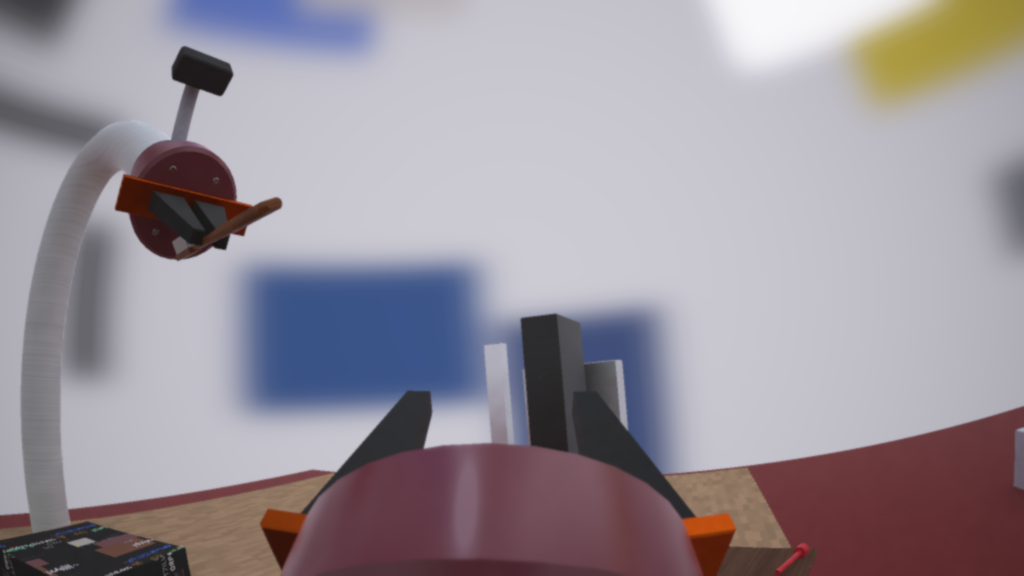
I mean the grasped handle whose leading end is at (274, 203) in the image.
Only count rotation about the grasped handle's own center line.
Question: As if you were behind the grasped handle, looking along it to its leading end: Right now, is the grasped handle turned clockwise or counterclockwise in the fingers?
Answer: clockwise
